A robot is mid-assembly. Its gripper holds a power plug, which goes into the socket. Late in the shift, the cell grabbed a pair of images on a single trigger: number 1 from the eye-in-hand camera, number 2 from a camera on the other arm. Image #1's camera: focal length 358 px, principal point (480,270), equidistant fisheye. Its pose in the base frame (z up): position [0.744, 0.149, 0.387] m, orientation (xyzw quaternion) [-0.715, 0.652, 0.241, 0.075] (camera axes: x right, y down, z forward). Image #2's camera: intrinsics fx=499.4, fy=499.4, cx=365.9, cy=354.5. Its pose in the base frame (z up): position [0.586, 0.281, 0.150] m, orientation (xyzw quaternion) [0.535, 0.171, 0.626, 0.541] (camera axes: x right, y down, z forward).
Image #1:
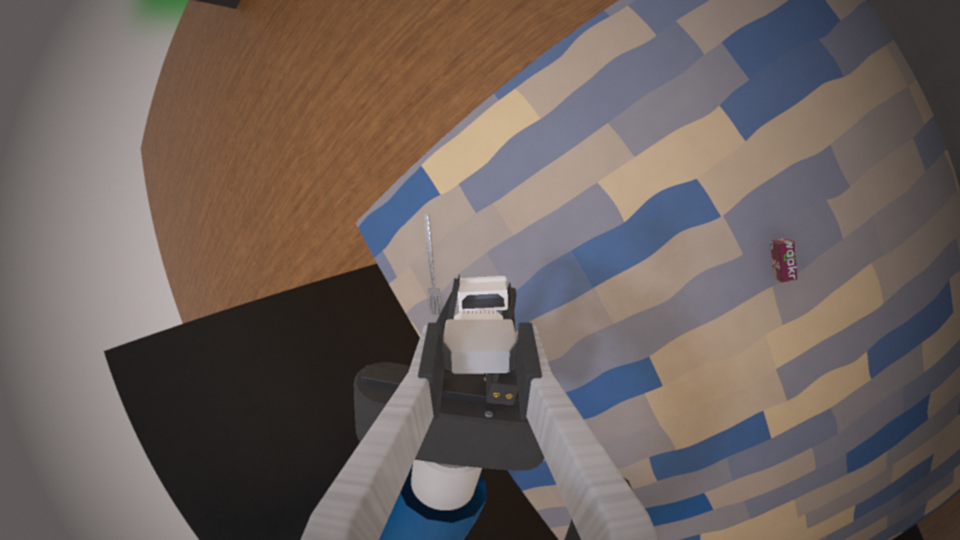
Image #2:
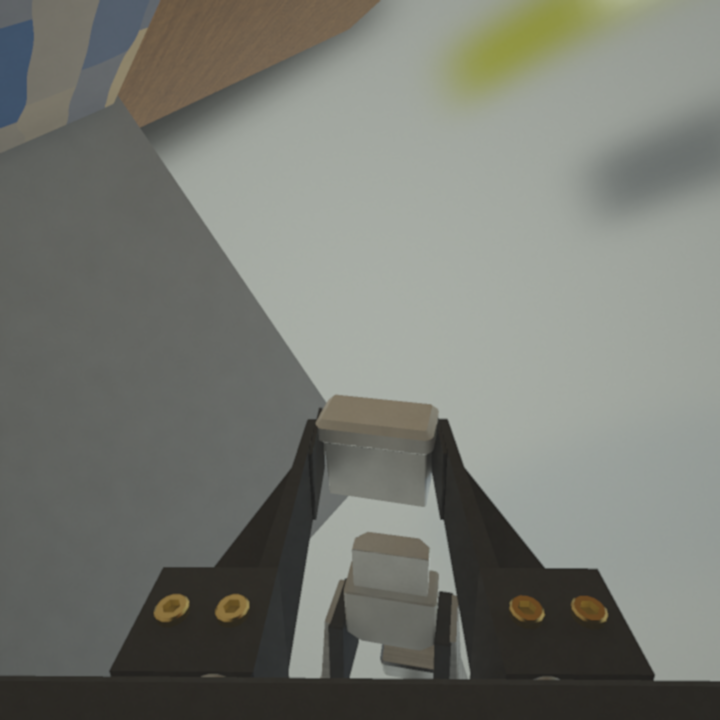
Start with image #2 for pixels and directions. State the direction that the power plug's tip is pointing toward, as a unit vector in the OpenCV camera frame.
[-0.03, -0.88, -0.48]
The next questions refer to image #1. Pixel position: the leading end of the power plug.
(478,317)
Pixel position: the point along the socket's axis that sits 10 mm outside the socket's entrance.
(483,307)
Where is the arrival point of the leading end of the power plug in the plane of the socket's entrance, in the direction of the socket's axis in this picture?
(478,301)
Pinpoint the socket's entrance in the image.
(482,301)
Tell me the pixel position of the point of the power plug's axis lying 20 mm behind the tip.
(479,336)
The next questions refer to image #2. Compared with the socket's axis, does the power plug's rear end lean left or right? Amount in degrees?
1 degree left
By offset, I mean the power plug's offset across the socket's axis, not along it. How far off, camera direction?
0.6 mm too close to the camera.
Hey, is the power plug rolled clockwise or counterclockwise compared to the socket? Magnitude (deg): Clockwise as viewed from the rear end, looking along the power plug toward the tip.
3 degrees clockwise
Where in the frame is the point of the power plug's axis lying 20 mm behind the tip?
(392,589)
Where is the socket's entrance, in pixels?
(381,485)
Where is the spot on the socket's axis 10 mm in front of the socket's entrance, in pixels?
(382,512)
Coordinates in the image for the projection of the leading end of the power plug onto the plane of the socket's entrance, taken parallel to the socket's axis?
(389,486)
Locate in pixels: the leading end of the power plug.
(391,544)
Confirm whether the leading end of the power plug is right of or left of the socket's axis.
right
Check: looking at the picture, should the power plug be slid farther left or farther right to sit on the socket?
Farther left
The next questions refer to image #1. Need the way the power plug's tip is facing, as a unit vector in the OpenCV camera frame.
[-0.02, -0.26, 0.96]
